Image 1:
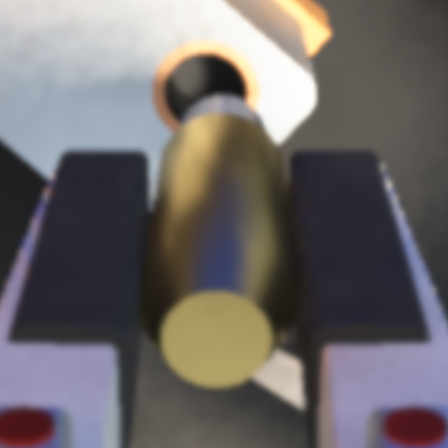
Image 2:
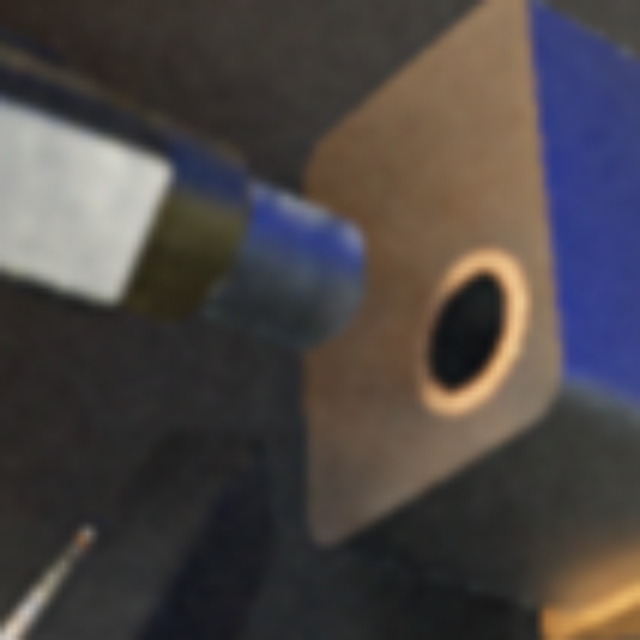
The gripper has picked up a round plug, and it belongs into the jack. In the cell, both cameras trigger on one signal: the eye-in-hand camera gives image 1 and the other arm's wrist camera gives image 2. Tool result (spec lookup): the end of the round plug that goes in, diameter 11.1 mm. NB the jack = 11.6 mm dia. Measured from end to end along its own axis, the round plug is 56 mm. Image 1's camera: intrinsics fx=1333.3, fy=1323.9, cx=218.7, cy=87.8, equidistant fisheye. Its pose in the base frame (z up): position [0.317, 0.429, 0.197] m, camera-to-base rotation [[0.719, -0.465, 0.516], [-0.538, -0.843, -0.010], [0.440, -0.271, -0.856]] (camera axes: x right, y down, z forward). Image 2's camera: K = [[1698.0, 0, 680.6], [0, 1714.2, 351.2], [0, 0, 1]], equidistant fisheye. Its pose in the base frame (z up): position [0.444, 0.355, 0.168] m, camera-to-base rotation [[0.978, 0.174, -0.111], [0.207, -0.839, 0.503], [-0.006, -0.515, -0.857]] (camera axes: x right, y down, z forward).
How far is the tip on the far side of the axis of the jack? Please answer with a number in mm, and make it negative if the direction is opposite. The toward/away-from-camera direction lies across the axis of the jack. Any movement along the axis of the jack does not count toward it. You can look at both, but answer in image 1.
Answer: 0

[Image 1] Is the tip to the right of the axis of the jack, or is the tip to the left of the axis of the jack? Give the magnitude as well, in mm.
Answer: right, 3 mm

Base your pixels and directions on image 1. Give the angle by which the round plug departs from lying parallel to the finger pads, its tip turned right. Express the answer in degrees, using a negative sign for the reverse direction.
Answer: 1
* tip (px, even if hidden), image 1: (223, 133)
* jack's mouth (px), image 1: (206, 92)
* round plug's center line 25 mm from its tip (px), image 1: (220, 208)
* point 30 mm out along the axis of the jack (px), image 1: (198, 168)
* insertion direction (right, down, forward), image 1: [0.02, -0.29, 0.96]
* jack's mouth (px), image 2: (468, 331)
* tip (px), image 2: (337, 291)
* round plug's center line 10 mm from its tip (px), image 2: (237, 251)
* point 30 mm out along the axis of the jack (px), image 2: (180, 213)
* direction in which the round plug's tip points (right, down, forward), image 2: [0.68, 0.30, 0.67]
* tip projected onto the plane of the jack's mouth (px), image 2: (478, 349)
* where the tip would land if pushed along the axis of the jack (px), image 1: (225, 97)

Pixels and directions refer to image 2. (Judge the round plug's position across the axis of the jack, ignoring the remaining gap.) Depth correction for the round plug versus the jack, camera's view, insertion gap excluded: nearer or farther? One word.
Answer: farther

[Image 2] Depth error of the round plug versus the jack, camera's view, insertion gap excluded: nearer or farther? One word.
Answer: nearer
